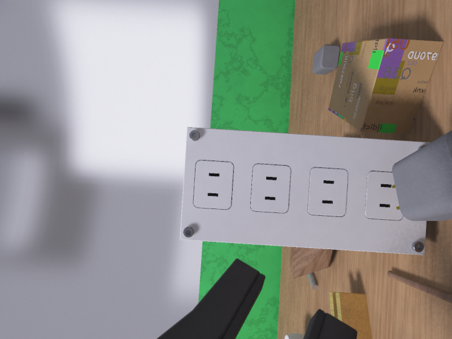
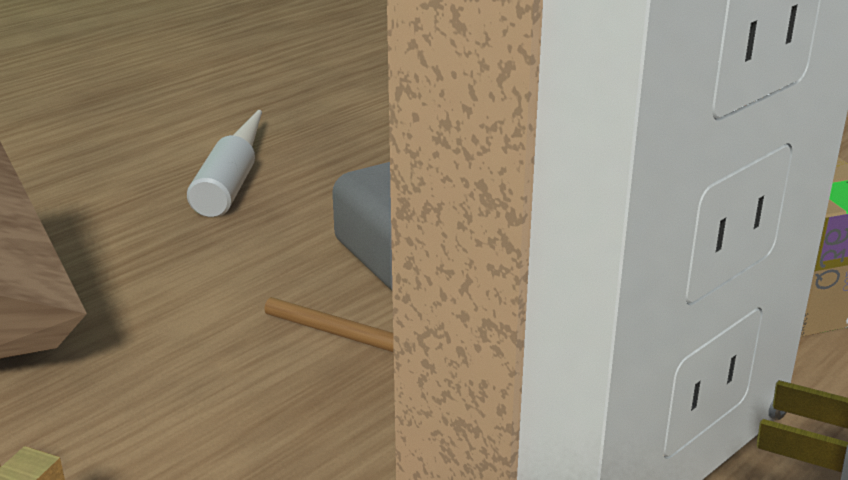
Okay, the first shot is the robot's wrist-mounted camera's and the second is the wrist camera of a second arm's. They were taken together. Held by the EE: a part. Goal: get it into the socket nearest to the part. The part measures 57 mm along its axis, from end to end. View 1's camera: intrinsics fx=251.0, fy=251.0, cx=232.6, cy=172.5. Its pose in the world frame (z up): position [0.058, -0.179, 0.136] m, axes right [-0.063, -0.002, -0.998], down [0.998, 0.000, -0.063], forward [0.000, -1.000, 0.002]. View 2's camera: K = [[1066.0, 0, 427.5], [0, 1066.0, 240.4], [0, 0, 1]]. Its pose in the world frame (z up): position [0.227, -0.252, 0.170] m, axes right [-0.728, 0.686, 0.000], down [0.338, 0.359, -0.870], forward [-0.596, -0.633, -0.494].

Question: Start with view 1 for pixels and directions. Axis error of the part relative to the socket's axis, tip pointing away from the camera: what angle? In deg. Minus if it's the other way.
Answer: 4
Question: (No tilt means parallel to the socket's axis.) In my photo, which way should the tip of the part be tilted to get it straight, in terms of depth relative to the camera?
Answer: Toward the camera
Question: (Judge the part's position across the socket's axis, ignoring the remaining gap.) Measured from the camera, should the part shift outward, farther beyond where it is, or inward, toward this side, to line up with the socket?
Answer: Inward
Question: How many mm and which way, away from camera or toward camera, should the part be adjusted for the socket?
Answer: 0.7 mm toward the camera.
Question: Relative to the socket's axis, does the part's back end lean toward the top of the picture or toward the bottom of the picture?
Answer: up
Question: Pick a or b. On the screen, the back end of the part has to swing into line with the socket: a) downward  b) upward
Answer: a
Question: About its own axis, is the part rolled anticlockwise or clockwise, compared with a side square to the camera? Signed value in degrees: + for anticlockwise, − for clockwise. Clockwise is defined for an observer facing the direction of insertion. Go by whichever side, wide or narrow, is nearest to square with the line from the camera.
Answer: -19
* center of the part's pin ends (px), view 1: [399, 197]
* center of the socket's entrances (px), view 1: [385, 195]
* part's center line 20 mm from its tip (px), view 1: [423, 189]
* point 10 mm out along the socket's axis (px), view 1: [395, 197]
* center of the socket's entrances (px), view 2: [714, 382]
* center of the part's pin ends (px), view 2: [766, 413]
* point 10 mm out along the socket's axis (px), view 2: [757, 405]
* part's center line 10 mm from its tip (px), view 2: [819, 427]
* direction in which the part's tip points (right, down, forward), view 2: [-0.88, -0.21, 0.44]
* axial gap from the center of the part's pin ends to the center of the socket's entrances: 12.1 mm
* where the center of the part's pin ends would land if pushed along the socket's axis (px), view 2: [713, 385]
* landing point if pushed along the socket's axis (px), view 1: [386, 195]
